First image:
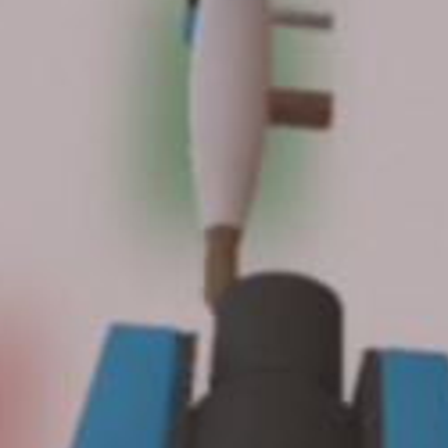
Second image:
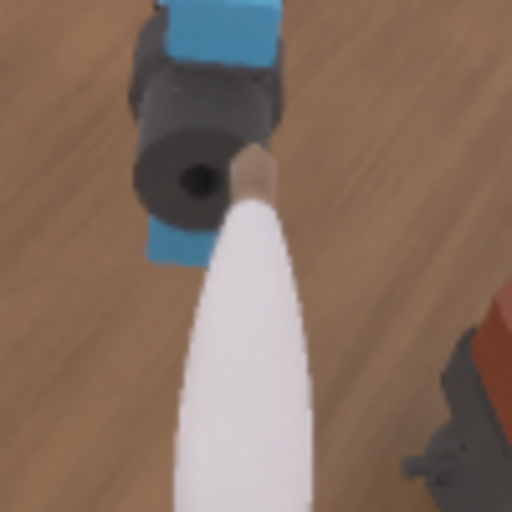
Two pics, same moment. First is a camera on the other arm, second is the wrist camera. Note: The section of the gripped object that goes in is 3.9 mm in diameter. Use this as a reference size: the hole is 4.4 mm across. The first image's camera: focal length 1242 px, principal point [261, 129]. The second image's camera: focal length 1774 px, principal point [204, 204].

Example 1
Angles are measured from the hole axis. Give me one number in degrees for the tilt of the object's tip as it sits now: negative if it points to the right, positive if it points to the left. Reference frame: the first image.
-2°
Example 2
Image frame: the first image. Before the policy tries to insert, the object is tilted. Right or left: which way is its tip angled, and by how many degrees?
Right, 2 degrees
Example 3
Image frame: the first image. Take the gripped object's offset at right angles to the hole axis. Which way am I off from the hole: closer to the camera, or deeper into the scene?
Deeper into the scene.
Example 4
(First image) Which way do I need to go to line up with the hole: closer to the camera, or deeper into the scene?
Closer to the camera.
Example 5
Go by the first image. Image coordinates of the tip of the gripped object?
[219, 312]
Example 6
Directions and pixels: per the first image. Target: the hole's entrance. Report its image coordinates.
[279, 310]
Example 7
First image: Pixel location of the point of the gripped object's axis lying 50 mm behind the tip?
[234, 16]
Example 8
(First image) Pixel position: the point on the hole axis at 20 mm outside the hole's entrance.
[286, 172]
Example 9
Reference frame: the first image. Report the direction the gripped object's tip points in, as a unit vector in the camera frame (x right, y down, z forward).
[-0.02, 0.72, -0.69]
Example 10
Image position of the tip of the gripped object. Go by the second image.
[254, 151]
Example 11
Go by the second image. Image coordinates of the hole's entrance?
[201, 181]
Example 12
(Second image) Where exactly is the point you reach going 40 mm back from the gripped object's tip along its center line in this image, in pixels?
[244, 442]
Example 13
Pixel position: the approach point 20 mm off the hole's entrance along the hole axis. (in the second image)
[191, 316]
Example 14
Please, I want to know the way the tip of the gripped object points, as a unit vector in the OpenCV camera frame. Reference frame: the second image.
[0.04, -0.61, 0.79]
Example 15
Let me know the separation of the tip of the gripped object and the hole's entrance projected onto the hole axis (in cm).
0.24 cm
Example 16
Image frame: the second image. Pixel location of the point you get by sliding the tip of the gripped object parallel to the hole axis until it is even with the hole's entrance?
[254, 136]
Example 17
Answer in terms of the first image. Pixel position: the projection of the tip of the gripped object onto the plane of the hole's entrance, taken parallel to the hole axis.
[217, 330]
